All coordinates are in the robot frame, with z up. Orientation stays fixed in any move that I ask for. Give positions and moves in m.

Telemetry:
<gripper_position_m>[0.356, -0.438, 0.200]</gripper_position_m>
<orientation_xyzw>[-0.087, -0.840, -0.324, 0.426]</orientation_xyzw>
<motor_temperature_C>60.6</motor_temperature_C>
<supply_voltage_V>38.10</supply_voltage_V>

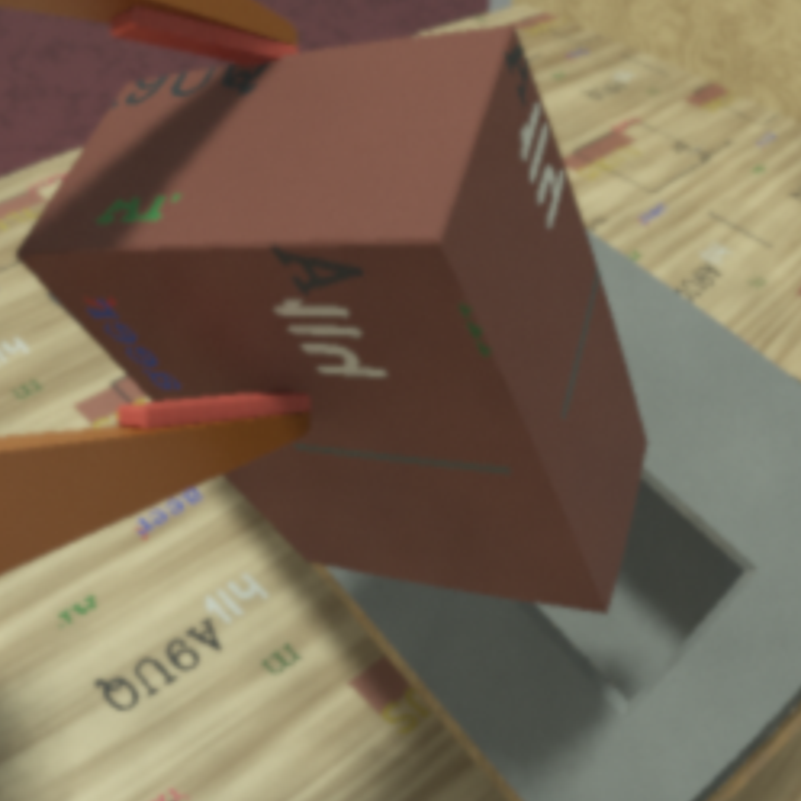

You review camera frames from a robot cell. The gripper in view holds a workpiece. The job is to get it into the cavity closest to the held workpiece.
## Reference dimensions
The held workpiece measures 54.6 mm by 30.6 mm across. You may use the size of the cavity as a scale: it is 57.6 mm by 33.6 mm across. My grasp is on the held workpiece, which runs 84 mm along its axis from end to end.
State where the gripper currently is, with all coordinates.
[0.356, -0.438, 0.200]

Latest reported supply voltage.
38.10 V
